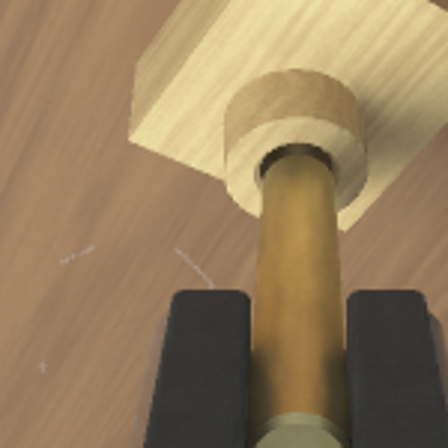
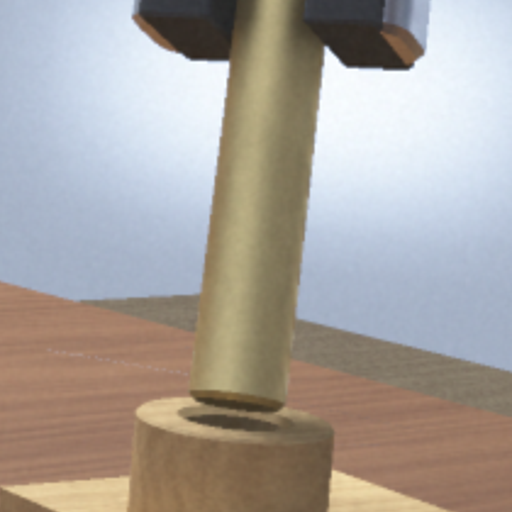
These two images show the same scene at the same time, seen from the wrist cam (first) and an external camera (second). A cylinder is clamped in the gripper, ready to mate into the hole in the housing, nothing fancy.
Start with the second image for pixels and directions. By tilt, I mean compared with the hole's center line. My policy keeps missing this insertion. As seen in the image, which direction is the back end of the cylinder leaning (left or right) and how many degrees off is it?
Right, 2 degrees
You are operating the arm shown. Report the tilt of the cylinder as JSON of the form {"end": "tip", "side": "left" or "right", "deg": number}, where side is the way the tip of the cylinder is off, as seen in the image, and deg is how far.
{"end": "tip", "side": "left", "deg": 2}
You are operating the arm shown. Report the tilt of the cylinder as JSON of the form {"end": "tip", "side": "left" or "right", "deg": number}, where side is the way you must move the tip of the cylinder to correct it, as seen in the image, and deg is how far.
{"end": "tip", "side": "right", "deg": 2}
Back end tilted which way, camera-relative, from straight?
Away from the camera.
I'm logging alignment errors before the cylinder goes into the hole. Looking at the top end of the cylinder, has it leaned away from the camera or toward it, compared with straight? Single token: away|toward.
away
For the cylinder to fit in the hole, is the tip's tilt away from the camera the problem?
No
